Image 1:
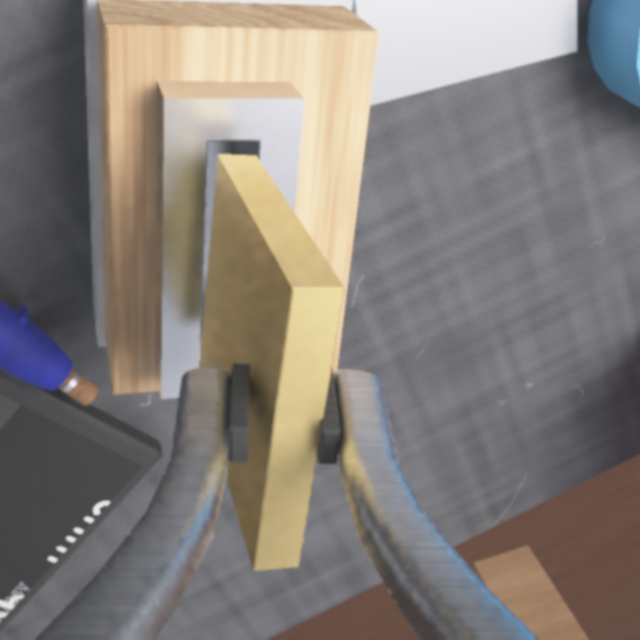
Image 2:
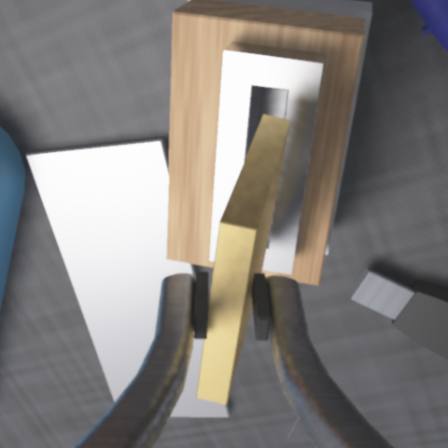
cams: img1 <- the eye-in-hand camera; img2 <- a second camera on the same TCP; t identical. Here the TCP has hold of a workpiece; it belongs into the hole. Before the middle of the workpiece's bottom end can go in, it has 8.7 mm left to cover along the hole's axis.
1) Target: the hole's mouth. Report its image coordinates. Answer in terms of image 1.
x=228, y=259
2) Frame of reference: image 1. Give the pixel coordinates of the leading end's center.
x=225, y=273
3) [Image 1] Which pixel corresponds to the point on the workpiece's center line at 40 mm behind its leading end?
x=283, y=411
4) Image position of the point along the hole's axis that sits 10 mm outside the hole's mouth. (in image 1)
x=239, y=287
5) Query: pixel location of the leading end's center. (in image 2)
x=263, y=196
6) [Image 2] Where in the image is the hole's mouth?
x=260, y=172
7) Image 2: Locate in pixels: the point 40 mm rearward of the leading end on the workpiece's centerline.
x=230, y=301
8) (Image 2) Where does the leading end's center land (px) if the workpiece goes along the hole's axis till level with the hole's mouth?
x=268, y=180
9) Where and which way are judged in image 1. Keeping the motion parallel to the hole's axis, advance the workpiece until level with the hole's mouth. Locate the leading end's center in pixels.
x=215, y=250
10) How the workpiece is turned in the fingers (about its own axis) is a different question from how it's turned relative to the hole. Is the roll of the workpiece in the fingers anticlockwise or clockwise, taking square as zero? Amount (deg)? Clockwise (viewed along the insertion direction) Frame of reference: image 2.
clockwise, 4 degrees
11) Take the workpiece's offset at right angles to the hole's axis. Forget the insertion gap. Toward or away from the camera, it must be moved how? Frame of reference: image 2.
Toward the camera
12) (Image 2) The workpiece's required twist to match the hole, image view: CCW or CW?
CCW
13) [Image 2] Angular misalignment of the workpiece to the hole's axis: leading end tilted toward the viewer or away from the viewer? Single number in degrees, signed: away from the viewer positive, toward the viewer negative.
-2
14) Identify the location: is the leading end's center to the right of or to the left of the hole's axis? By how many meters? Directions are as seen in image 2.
right, 0.003 m
